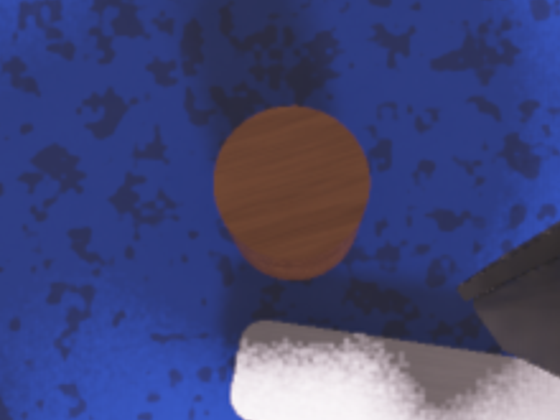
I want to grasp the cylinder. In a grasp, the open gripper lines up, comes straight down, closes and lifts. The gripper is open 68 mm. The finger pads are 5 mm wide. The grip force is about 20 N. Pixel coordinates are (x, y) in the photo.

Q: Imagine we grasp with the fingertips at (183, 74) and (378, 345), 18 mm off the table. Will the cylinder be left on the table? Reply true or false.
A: false
